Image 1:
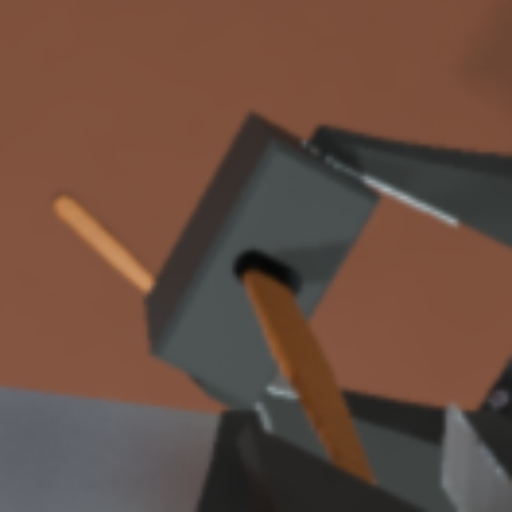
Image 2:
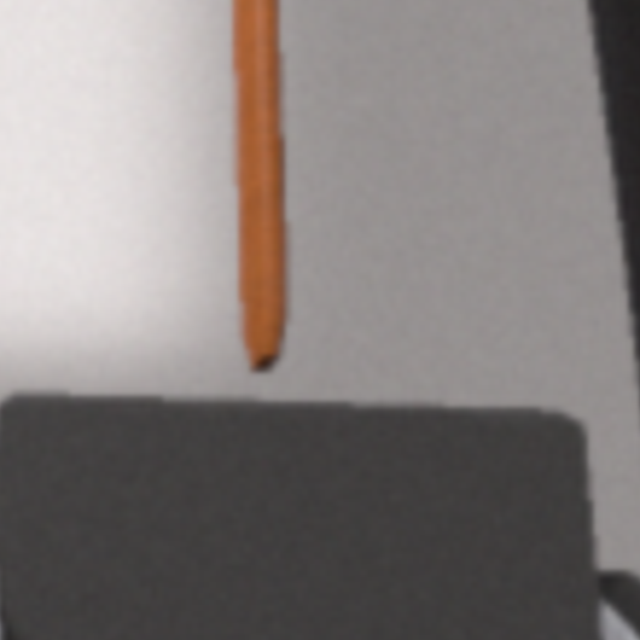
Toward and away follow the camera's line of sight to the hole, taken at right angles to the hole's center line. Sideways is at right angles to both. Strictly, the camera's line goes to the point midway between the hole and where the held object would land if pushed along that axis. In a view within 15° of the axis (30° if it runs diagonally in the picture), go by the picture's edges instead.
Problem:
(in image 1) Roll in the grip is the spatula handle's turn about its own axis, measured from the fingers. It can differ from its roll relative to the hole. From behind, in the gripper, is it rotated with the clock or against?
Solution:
with
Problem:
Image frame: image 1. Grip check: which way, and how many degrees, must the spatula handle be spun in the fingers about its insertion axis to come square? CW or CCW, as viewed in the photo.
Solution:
CCW 28°
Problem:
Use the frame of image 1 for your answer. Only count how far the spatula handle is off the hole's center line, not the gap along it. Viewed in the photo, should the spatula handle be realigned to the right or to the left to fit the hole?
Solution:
Right
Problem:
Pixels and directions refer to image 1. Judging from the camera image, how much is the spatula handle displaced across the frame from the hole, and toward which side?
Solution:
1 mm toward the left
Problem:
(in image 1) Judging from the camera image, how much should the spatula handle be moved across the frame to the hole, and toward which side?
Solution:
1 mm toward the right
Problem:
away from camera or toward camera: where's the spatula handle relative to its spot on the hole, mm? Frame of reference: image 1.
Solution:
toward camera, 1 mm
